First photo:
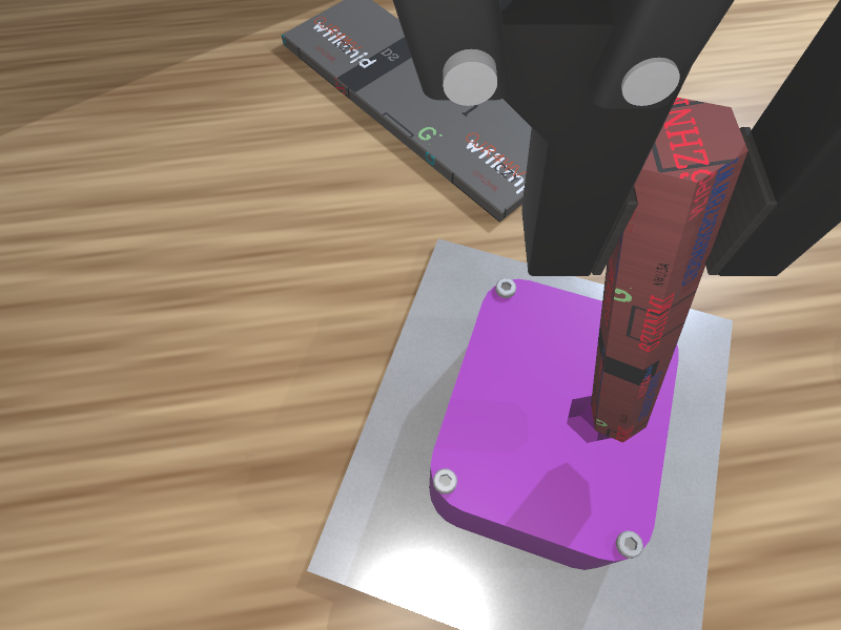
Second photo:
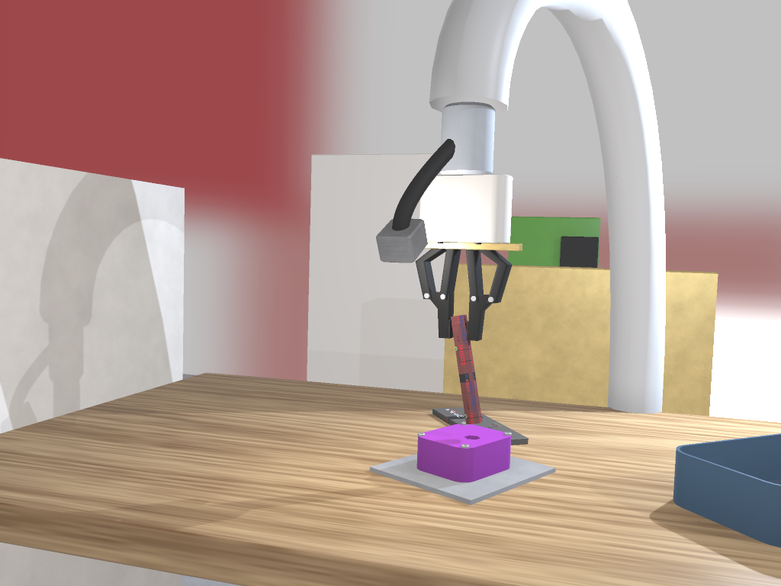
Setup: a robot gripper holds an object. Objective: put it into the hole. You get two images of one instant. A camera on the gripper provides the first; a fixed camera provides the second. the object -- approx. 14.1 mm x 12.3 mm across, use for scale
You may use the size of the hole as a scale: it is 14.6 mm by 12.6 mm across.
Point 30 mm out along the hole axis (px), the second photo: (473, 403)
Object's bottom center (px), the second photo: (474, 423)
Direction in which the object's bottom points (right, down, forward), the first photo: [0.21, 0.49, 0.84]
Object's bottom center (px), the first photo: (618, 415)
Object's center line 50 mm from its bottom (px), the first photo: (640, 318)
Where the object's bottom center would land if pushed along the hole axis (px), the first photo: (602, 431)
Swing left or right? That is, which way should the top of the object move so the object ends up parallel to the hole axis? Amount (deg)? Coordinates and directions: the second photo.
Right, 11°
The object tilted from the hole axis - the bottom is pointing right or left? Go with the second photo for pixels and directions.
Right
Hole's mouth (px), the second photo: (472, 437)
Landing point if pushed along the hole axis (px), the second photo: (473, 438)
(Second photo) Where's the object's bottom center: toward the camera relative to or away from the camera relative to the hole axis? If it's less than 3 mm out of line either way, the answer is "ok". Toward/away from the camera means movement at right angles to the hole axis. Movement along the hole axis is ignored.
Toward
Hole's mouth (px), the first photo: (591, 418)
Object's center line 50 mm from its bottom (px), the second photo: (465, 365)
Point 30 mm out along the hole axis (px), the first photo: (626, 378)
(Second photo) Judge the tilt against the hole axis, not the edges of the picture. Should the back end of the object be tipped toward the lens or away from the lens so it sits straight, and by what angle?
Toward the lens, 6°
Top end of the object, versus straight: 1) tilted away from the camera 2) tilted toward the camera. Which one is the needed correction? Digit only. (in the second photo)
2
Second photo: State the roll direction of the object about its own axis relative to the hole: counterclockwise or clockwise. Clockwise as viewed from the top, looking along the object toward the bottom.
Counterclockwise
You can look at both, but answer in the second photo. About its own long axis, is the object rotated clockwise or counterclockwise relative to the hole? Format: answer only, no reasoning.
Counterclockwise
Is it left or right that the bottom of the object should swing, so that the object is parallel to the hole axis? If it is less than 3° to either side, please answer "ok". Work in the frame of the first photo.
Left
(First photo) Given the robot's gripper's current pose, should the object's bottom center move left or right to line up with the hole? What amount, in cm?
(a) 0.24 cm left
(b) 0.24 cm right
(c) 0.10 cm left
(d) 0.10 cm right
a
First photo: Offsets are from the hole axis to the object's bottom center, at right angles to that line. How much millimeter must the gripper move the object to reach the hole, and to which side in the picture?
2.4 mm to the left
